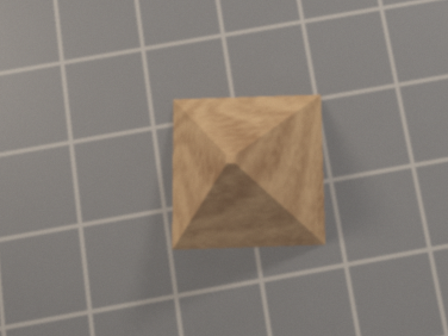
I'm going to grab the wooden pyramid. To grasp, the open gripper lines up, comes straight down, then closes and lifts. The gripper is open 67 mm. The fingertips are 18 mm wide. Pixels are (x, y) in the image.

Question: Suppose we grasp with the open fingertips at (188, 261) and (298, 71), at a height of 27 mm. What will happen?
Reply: It slips out of the fingers as they lift.
